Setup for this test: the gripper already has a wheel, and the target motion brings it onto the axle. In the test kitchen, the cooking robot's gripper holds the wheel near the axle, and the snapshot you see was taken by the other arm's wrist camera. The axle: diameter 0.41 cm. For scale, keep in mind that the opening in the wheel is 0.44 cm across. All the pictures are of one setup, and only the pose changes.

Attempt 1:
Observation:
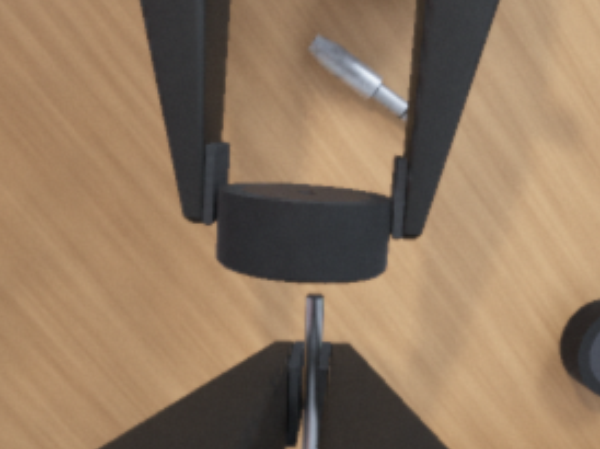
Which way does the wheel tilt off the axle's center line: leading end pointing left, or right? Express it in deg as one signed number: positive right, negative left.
-2
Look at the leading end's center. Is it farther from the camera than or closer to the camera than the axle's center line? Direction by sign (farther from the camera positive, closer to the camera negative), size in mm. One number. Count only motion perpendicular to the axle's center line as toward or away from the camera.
3

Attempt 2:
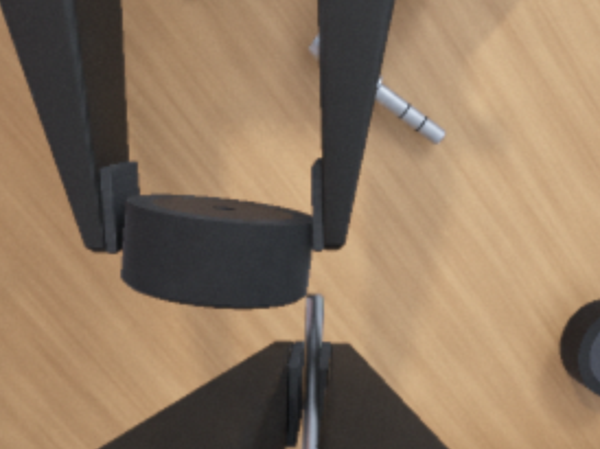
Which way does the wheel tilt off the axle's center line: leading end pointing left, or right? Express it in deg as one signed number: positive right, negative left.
-5
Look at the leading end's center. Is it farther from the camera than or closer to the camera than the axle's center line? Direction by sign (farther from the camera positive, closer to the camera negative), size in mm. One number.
-7

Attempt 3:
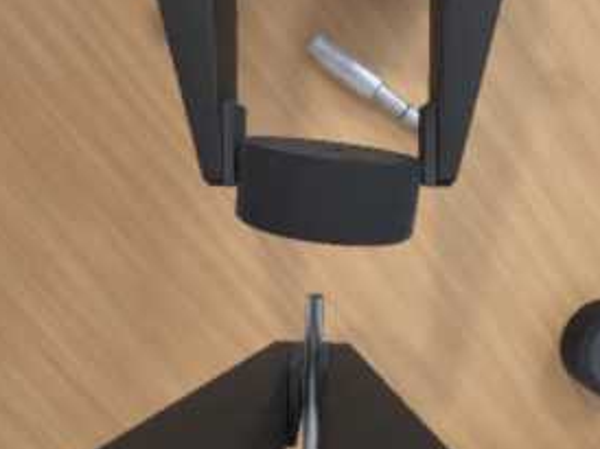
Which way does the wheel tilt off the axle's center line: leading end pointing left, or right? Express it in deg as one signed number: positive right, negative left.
-5
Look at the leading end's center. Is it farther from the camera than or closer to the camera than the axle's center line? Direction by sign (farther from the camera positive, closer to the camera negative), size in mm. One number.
-3

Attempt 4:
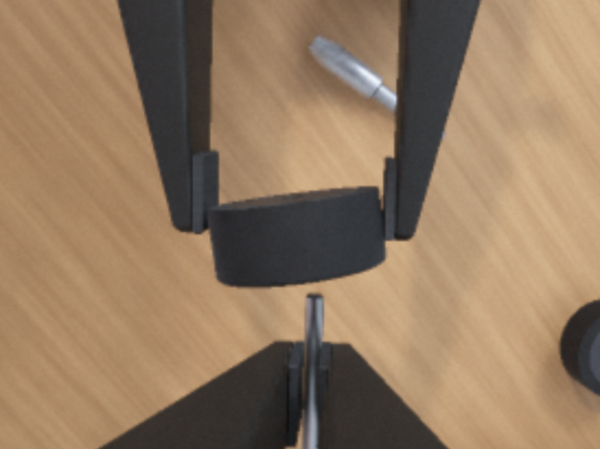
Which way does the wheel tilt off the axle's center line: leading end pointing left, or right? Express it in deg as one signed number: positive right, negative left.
9
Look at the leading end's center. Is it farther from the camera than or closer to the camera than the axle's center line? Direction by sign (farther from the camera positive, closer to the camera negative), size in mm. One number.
2

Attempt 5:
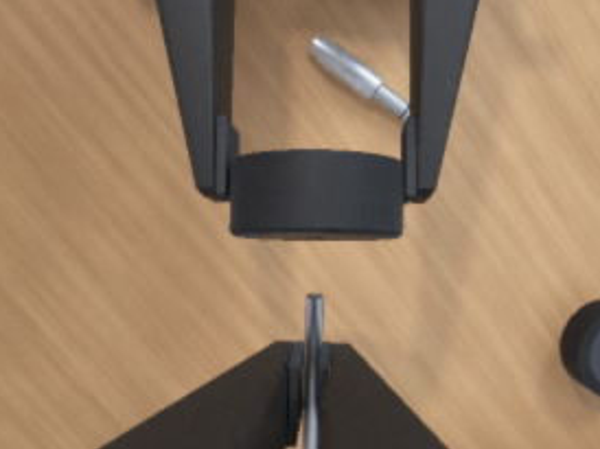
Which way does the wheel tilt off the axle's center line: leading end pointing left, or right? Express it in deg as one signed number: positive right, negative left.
1
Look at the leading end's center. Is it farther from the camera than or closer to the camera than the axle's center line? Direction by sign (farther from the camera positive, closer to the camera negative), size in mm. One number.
1

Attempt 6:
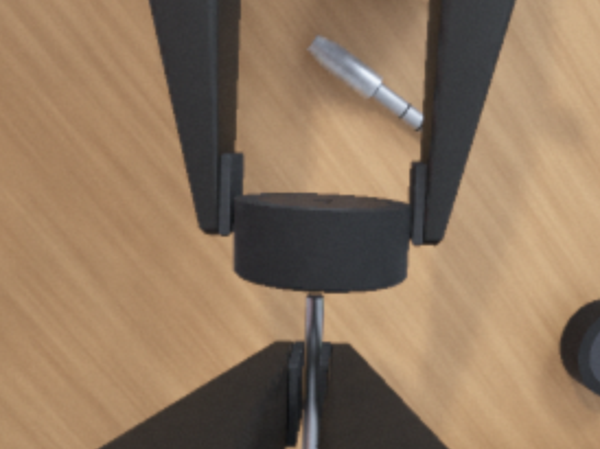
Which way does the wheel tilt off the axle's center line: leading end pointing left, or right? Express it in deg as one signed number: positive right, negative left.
-1
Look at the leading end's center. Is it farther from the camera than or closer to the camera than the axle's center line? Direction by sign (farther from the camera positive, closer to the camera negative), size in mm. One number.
0

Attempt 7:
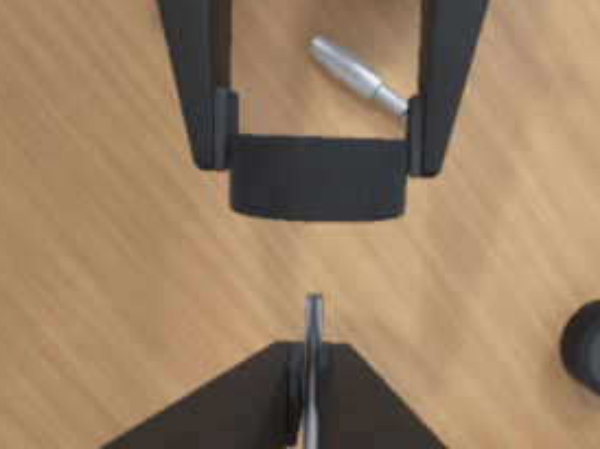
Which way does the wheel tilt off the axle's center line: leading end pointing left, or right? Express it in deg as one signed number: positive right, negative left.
0
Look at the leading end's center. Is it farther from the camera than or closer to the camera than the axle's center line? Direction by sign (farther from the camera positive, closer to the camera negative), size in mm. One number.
0

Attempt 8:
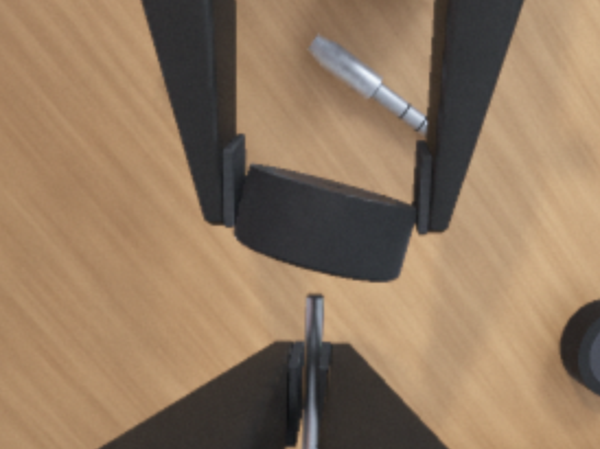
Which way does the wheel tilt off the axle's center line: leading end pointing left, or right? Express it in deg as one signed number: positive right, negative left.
-13
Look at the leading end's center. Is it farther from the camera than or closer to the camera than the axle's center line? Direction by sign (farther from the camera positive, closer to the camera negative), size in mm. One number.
2
